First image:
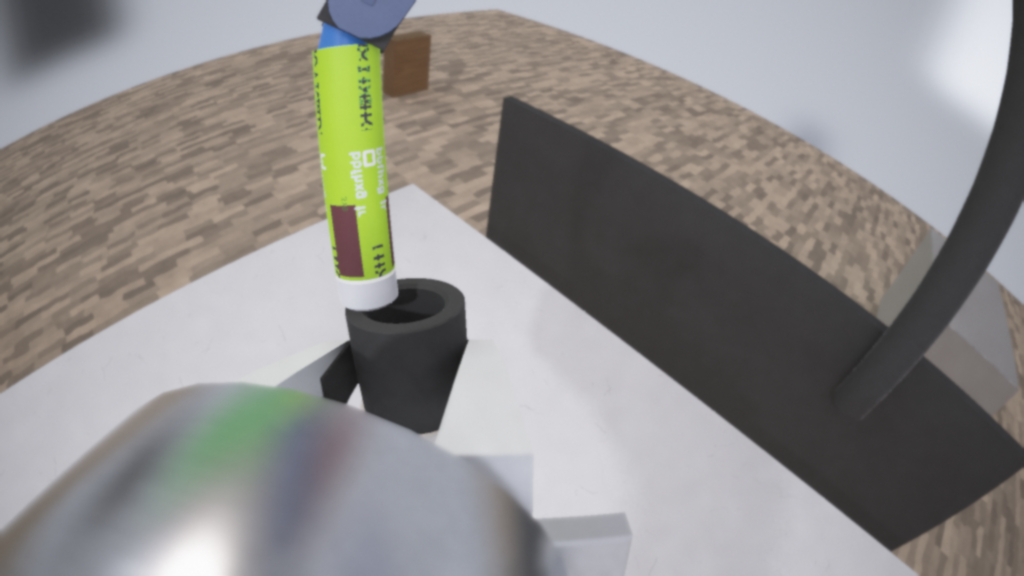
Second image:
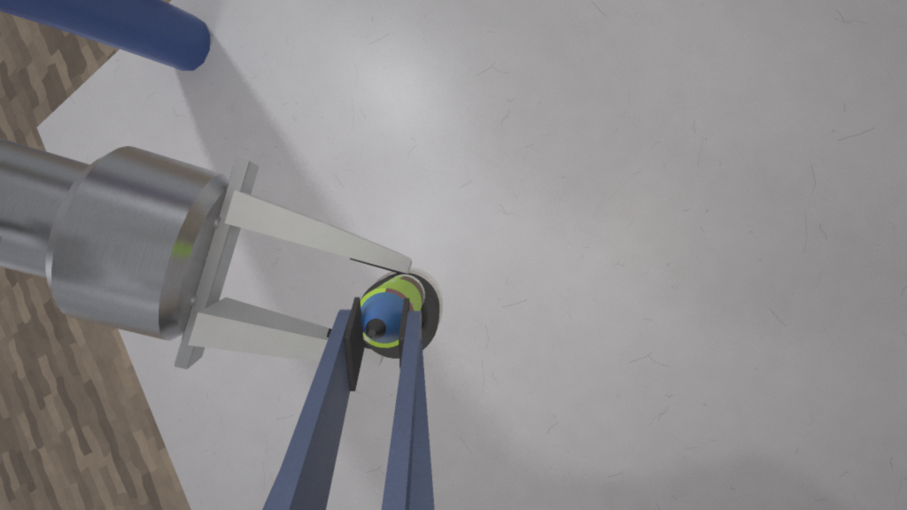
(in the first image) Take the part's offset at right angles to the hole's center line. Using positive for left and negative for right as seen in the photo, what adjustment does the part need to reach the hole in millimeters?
-10 mm
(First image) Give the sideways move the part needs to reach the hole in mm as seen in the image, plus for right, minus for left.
+10 mm
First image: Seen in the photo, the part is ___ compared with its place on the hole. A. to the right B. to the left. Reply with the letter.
B
